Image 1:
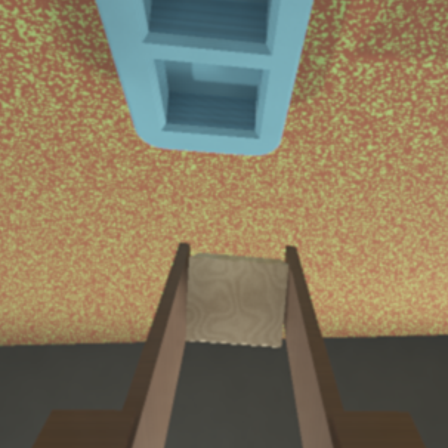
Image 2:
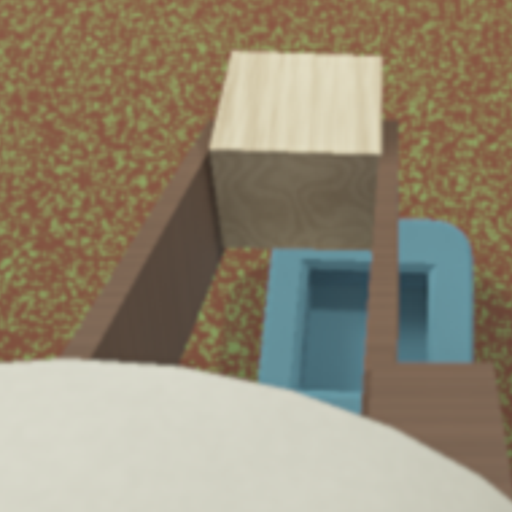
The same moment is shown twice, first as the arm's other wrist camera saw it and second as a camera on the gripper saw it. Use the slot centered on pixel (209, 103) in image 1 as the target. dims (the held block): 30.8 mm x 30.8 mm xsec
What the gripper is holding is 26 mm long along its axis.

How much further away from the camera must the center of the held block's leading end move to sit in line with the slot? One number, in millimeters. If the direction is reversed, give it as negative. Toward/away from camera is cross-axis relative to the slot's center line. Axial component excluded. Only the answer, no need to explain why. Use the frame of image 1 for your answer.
-14

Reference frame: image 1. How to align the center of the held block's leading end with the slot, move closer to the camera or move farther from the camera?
closer

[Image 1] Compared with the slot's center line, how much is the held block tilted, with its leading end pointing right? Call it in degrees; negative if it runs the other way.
1.0

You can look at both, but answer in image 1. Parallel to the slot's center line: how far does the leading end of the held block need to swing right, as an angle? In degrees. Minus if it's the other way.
-1.0

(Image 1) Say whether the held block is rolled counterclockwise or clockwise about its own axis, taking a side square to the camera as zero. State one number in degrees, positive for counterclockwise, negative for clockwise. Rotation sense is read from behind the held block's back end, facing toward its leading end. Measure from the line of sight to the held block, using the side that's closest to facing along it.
0.6

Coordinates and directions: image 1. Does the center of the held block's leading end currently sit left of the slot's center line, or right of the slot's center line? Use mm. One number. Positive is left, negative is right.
-13

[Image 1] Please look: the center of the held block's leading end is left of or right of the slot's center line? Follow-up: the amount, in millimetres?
13 mm right

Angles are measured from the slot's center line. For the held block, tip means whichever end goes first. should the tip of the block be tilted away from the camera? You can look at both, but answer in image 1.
yes

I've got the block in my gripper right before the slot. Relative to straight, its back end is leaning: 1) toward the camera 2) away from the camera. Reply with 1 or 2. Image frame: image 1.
2
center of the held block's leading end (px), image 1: x=240, y=258
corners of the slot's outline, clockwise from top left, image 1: x=152, y=63, x=262, y=73, x=254, y=135, x=165, y=128
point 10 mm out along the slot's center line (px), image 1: x=207, y=130
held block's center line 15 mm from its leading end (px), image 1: x=236, y=301
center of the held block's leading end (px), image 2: x=305, y=197
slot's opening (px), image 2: x=365, y=327
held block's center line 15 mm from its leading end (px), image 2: x=303, y=144
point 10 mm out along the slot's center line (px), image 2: x=364, y=316
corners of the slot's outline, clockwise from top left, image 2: x=307, y=265, x=429, y=270, x=426, y=393, x=297, y=388
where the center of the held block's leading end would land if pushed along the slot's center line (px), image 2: x=320, y=272
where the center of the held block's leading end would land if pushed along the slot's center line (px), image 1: x=245, y=132
